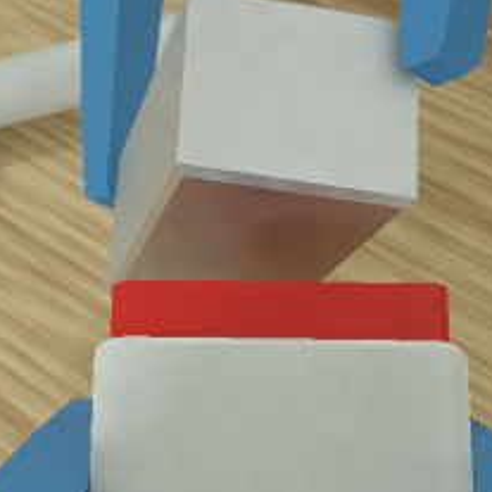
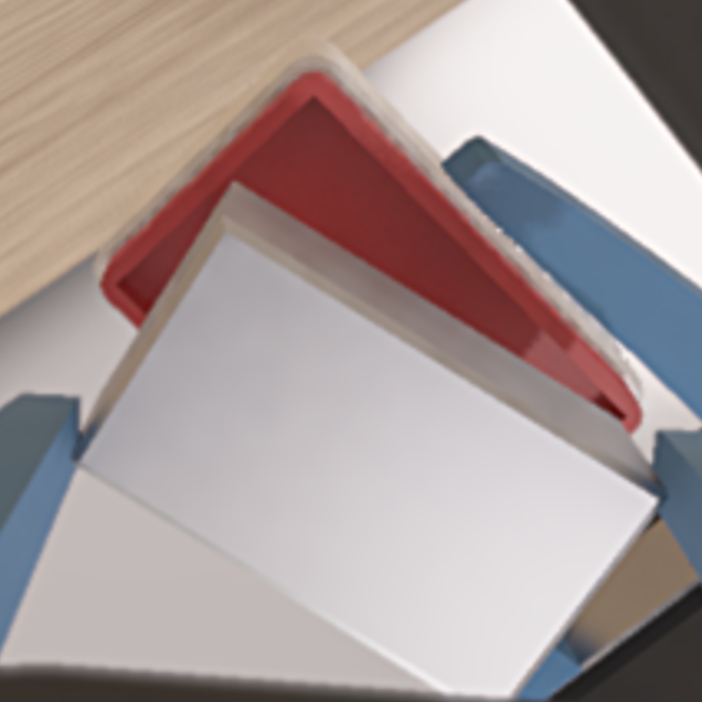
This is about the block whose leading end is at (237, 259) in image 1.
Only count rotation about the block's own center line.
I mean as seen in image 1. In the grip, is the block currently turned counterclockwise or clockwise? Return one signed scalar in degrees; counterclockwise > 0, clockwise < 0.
30
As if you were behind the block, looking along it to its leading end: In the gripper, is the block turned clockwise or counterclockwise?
clockwise
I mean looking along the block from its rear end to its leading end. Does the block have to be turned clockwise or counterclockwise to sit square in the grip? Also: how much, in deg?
counterclockwise, 30°
